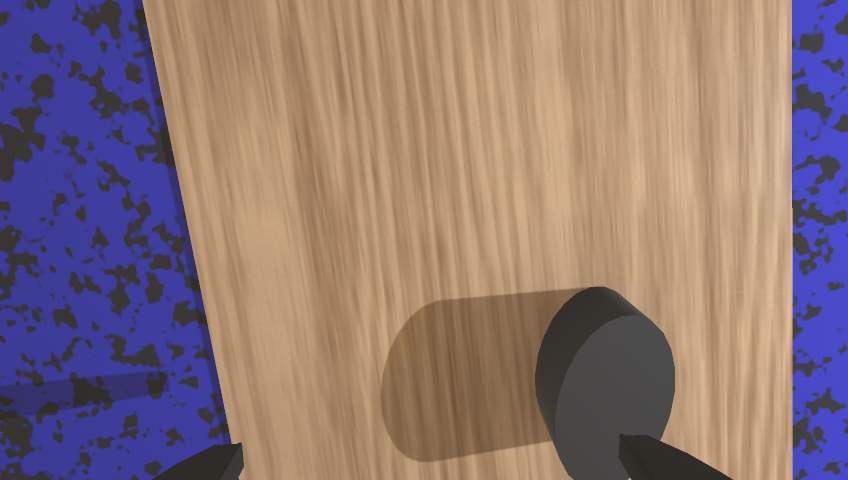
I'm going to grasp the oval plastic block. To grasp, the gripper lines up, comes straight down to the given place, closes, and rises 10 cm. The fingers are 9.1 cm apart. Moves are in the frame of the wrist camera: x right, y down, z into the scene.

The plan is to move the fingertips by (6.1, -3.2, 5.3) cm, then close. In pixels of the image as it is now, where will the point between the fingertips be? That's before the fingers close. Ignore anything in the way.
(609, 296)

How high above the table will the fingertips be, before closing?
1.6 cm

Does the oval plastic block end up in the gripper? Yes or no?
No

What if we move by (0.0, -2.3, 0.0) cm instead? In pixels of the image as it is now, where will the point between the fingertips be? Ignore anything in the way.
(430, 355)

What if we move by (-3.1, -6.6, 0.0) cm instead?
(303, 177)

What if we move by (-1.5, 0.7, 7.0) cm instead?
(387, 400)
